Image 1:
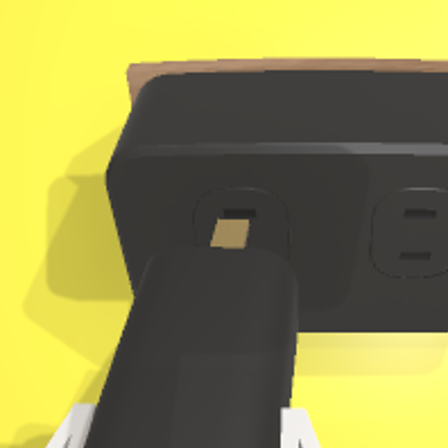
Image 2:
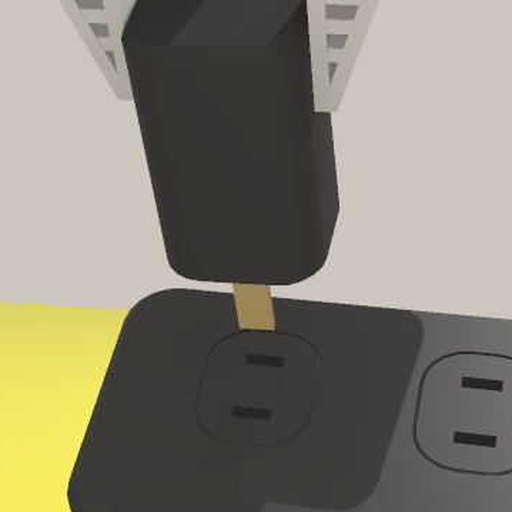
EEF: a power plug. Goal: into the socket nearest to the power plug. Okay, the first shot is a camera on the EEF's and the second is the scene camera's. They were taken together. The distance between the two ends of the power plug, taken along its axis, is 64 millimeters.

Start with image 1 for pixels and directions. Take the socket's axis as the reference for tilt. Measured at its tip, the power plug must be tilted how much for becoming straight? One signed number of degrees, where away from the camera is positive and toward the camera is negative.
-3°
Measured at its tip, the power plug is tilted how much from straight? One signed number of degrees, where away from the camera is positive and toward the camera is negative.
+3°
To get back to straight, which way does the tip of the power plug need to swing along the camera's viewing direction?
Toward the camera
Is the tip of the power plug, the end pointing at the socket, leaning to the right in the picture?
Yes
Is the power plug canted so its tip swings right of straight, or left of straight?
Right
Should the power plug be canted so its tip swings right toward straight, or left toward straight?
Left
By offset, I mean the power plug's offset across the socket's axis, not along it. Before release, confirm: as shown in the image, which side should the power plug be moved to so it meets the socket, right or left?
Right
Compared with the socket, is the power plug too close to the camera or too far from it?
Too close
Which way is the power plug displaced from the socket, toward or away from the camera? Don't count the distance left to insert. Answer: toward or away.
toward
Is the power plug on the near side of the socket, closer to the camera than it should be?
Yes
